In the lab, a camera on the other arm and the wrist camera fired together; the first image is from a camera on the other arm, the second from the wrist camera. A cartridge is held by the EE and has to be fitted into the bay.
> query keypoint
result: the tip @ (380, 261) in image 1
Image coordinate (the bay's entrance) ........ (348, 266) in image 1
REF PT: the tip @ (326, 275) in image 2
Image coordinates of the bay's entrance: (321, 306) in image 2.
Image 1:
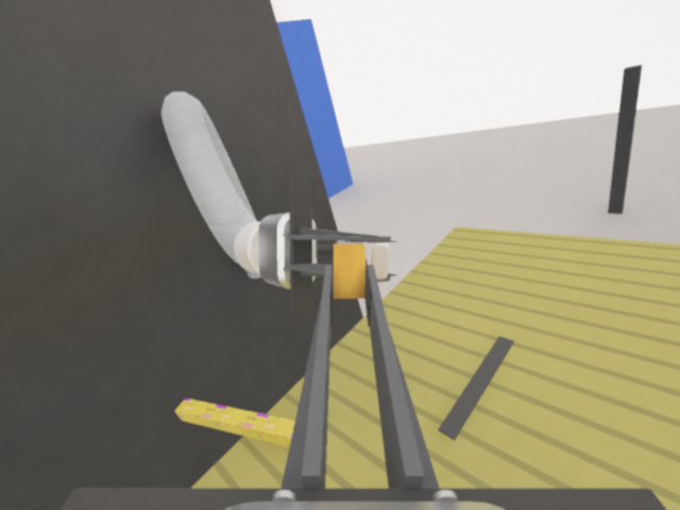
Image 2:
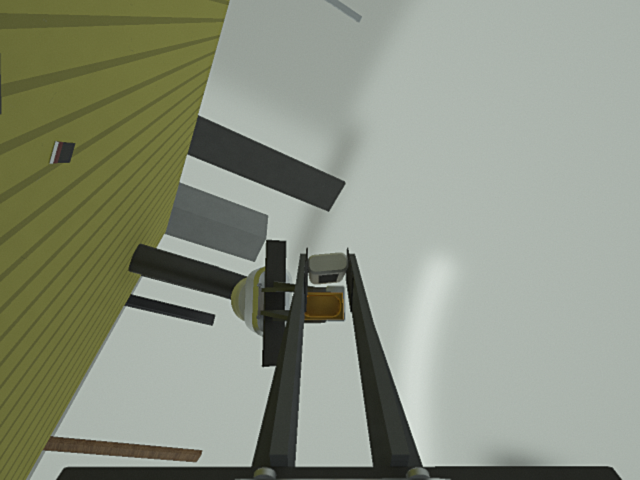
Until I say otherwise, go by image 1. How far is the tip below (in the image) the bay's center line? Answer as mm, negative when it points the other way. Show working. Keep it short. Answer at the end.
Tip at (380, 261), bay at (348, 266)
Gap along the axis ≈ 0.8 mm
Pushed straight in, it lands at (380, 261)
Its miss has a component of 5.0 px up in the image
Scale that way ≈ 1.58 px/mm
Offset = 5.0 / 1.58 = 3.2 mm
Answer: -3.2
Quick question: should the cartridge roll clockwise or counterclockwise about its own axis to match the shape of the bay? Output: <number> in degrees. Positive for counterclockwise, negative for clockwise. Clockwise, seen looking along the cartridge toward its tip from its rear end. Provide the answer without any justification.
-6
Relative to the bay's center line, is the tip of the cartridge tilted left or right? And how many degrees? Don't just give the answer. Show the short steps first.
Tip at (380, 261)
30 mm back along its center line: (380, 258)
If it were straight, that would be at (375, 258)
The difference has a component of 5.2 px right
At about 1.38 px/mm, that's 5.2 / 1.38 = 3.8 mm
Its rear end leans asin(3.8 / 30) = 7° that way, so its tip points left
Answer: Left, 7°
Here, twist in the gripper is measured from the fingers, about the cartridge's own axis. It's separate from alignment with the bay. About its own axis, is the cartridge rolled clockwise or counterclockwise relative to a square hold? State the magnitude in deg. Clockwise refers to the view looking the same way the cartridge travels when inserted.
Counterclockwise, 6°
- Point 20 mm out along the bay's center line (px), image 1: (347, 264)
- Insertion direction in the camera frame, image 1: [0.00, 0.07, -1.00]
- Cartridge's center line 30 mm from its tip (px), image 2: (327, 266)
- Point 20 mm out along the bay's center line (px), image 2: (321, 307)
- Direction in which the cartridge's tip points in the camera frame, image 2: [-0.01, 0.29, 0.96]
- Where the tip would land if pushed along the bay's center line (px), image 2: (326, 275)
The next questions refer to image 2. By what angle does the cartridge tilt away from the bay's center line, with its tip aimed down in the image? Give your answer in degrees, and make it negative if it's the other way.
7
